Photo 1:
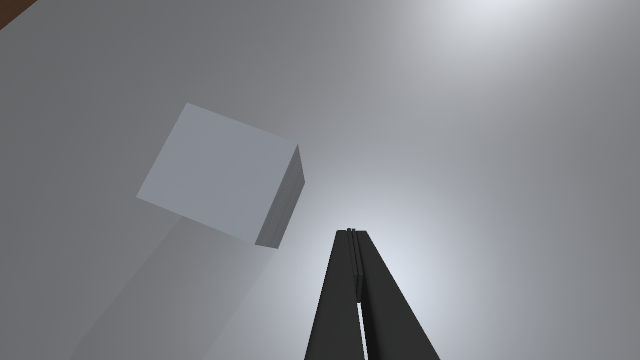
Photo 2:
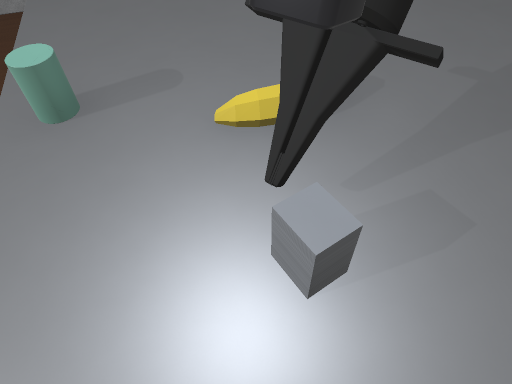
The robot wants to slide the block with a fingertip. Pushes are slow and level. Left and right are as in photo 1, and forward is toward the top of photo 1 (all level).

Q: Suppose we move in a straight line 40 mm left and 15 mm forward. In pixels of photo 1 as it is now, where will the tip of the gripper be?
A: (227, 195)

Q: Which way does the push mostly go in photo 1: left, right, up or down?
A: left

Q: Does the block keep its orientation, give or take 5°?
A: No.

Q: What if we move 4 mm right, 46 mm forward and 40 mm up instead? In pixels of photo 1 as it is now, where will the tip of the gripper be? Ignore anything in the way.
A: (382, 25)
